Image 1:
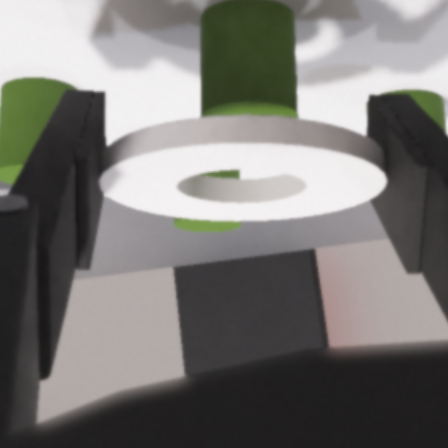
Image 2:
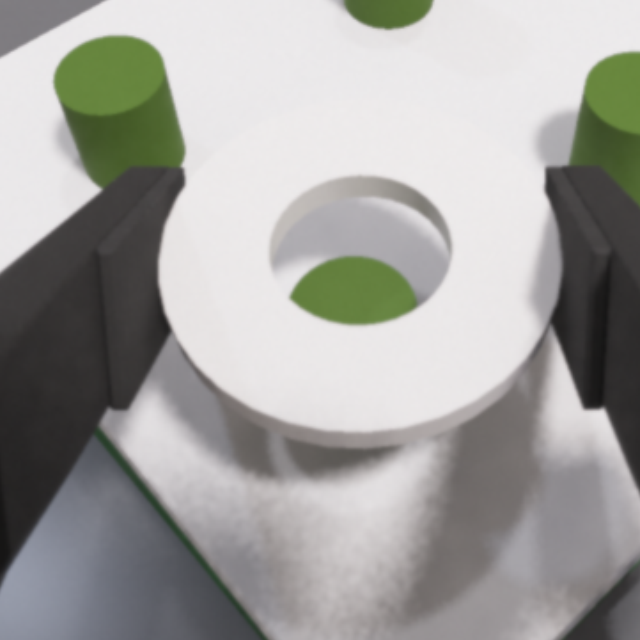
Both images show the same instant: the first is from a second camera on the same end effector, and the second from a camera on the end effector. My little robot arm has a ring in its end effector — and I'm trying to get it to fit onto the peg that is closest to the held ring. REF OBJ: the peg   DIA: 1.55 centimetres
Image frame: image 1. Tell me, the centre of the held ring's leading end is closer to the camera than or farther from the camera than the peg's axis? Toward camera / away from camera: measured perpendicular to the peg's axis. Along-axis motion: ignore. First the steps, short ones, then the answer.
Image 1: leading end at (240, 161), peg at (249, 118)
Image 2: leading end at (361, 268), peg at (351, 310)
Let g be the gap along the axis, d the offset away from image 1's camera, and s the offset to the right in image 1
s ≈ -1.5 mm
In image 1 it looks 6.6 mm out along the axis: 0.94 g + 0.33 d = 6.6
In image 2 it looks 4.7 mm out along the axis: 0.53 g + 0.85 d + 0.01 s = 4.7
Solving: g = 6.5 mm, d = 1.5 mm
=> farther
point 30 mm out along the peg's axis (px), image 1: (253, 313)
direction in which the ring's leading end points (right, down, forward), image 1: [0.01, -0.92, 0.39]
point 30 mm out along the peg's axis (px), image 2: (339, 141)
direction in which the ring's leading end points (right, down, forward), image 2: [0.01, 0.59, 0.81]
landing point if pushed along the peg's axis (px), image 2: (363, 298)
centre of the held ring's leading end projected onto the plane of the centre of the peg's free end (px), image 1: (240, 122)
